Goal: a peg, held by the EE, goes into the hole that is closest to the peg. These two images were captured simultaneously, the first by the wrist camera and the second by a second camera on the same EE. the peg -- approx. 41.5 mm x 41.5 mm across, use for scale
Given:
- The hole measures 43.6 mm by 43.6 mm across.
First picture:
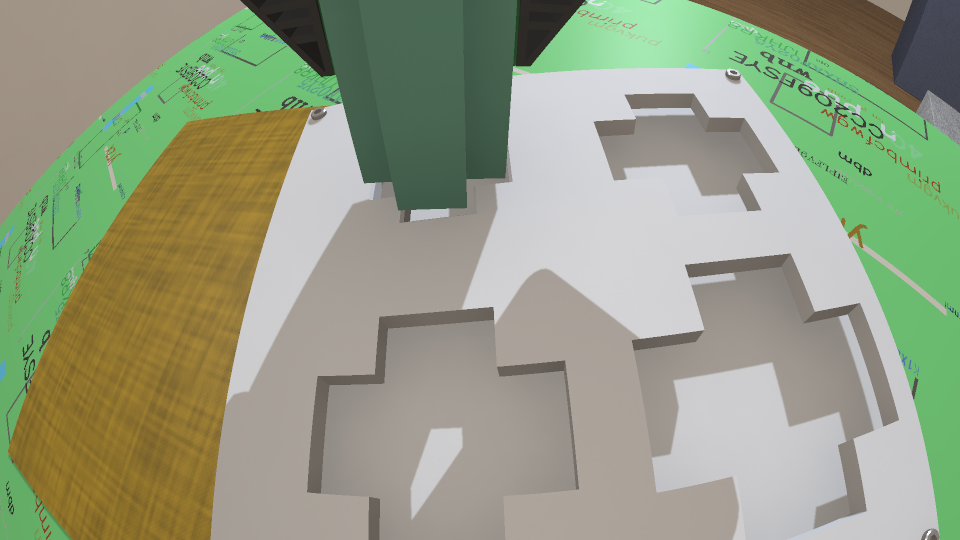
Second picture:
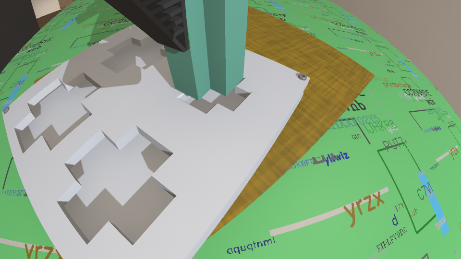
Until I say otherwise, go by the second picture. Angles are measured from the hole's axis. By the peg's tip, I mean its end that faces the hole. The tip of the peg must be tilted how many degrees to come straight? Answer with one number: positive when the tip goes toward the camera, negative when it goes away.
+6°

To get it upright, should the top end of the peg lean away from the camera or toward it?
away

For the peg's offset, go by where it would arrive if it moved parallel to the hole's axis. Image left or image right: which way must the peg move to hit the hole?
Image right

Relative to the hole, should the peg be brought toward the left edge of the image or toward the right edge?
It should be brought toward the right edge.

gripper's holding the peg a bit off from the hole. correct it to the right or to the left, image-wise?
to the right

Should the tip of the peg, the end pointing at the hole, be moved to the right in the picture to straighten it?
No

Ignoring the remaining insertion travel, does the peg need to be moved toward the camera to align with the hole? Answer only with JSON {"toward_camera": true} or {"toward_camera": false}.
{"toward_camera": true}

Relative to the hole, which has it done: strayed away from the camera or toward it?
away
